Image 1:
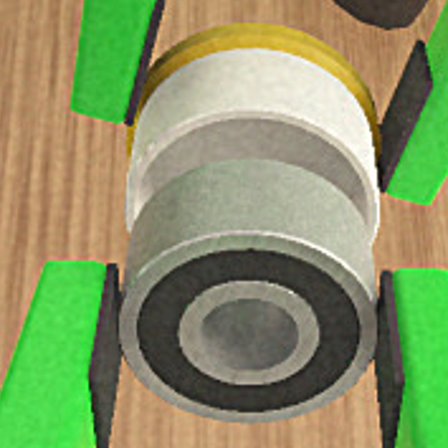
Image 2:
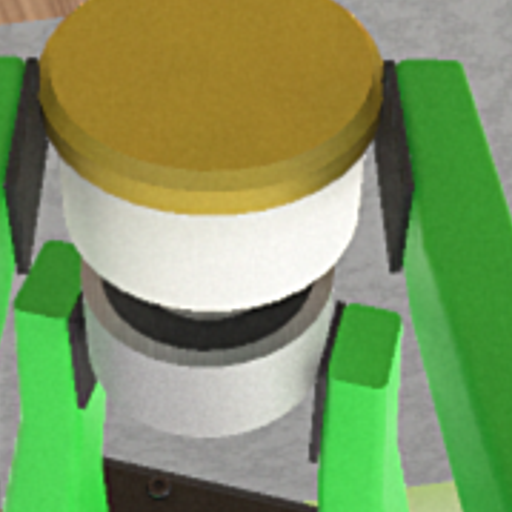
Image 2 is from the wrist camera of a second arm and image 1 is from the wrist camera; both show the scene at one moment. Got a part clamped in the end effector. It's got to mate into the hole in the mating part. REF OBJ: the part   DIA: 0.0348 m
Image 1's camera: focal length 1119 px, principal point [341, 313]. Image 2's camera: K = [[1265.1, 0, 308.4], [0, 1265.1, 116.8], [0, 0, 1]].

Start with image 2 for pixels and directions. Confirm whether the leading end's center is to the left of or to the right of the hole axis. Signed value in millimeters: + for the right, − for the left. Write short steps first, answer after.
Leading end at [208, 264], hole at [212, 197]
Gap along the axis ≈ 11.9 mm
Pushed straight in, it lands at [208, 204]
Its miss has a component of 3.8 px to the left
Scale that way ≈ 7.61 px/mm
Offset = 3.8 / 7.61 = 0.5 mm
Final answer: -0.5

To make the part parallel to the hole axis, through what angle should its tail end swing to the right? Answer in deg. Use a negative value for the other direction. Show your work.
Leading end at [208, 264]
10 mm back along its center line: [208, 310]
If it were straight, that would be at [208, 310]
The difference has a component of 0.0 px to the right
At about 7.01 px/mm, that's 0.0 / 7.01 = 0.0 mm
Its tail end leans asin(0.0 / 10) = 0° that way
Final answer: 0

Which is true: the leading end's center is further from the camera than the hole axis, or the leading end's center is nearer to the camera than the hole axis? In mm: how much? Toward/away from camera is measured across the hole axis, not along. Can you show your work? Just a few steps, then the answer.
Image 2: leading end at [208, 264], hole at [212, 197]
Image 1: leading end at [250, 260], hole at [252, 218]
Let g be the gap along the axis, d the offset away from image 2's camera, and s the offset to the right in image 2
s ≈ -0.5 mm
In image 2 it looks 9.2 mm out along the axis: 0.69 g - 0.72 d = 9.2
In image 1 it looks 6.0 mm out along the axis: 0.6 g + 0.77 d + 0.22 s = 6.0
Solving: g = 11.9 mm, d = -1.4 mm
Final answer: Nearer, 1.4 mm

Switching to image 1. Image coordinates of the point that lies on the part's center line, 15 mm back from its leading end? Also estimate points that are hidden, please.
[249, 331]

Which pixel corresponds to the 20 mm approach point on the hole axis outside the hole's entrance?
[250, 305]

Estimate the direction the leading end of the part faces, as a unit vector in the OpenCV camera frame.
[-0.05, -0.67, 0.74]

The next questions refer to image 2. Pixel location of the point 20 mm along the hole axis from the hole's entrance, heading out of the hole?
[212, 295]

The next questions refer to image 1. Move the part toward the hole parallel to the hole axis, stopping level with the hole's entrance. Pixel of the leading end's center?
[252, 210]
